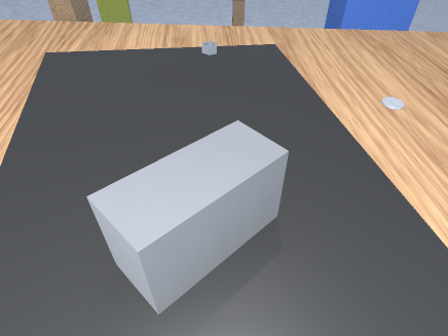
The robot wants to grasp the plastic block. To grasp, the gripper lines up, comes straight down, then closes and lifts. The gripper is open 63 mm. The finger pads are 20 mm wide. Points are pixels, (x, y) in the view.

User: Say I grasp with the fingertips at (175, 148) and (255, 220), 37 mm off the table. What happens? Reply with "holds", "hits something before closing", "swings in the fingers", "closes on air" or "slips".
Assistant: holds
